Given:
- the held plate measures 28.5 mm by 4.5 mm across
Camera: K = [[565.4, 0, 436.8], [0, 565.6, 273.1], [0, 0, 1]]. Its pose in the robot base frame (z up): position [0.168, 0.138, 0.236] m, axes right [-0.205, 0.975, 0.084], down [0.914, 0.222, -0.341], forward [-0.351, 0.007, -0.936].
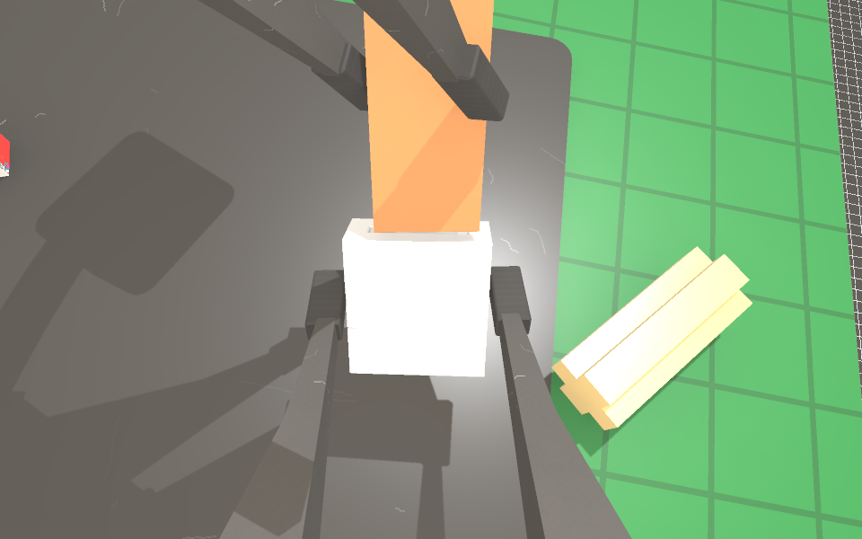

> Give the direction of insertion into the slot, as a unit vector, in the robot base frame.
[0.68, 0.19, -0.71]
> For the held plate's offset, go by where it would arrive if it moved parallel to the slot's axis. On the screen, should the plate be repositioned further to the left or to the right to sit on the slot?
It should be repositioned further to the left.
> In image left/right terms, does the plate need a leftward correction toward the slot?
Yes
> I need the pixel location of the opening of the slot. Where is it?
(418, 230)
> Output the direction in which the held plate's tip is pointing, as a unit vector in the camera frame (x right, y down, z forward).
[-0.02, 0.85, 0.53]
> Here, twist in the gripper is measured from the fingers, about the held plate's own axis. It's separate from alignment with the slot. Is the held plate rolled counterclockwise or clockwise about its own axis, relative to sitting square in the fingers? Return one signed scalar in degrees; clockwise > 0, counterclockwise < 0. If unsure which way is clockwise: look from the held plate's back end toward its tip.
-31
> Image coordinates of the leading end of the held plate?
(426, 228)
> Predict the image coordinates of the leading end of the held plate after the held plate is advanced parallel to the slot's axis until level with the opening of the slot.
(426, 240)
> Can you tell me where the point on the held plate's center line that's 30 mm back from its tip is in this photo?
(427, 119)
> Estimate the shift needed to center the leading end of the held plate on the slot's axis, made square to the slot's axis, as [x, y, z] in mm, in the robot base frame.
[-5.3, -3.0, -5.9]
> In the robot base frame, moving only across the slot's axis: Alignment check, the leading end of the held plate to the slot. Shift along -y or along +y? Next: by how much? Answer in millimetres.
-y, 3.0 mm
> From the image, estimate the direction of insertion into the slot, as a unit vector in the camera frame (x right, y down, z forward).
[-0.02, 0.90, 0.43]
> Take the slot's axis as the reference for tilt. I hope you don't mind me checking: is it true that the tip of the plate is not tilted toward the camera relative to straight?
Yes
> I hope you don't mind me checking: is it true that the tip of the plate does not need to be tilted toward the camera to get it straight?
No
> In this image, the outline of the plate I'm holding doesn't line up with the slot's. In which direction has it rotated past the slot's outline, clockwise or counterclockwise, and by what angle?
Counterclockwise, 5°.
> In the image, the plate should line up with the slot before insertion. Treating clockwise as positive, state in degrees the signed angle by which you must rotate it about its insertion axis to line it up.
+5°
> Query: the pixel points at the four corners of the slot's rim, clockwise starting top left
(370, 226), (468, 228), (468, 234), (367, 232)
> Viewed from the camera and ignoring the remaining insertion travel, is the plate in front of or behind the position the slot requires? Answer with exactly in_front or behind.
in_front
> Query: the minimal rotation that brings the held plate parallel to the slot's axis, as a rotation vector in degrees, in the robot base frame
[1, -7, 0]
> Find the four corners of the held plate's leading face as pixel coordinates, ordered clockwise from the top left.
(374, 225), (477, 224), (479, 231), (374, 233)
